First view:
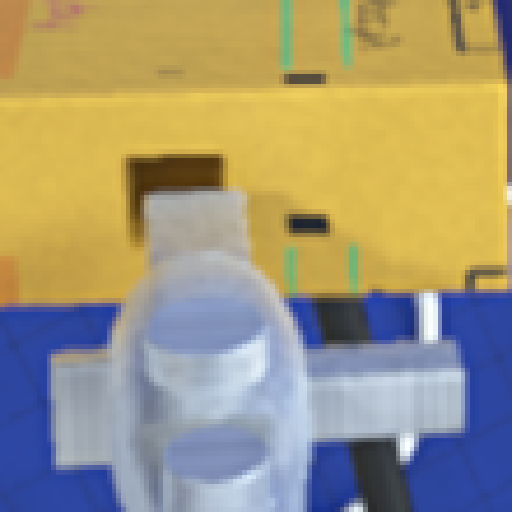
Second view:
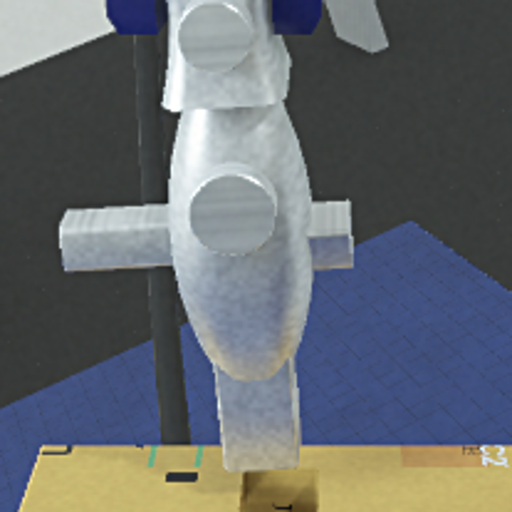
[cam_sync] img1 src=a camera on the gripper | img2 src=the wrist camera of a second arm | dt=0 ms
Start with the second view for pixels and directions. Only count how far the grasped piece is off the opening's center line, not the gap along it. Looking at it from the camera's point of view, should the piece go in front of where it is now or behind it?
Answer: front

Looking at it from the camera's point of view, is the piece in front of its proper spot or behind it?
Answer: behind

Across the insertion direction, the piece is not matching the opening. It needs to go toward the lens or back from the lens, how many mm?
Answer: Toward the lens, 0.7 mm.

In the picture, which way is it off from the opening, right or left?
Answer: left

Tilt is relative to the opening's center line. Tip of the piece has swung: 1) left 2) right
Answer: 2

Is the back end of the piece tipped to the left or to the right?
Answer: left
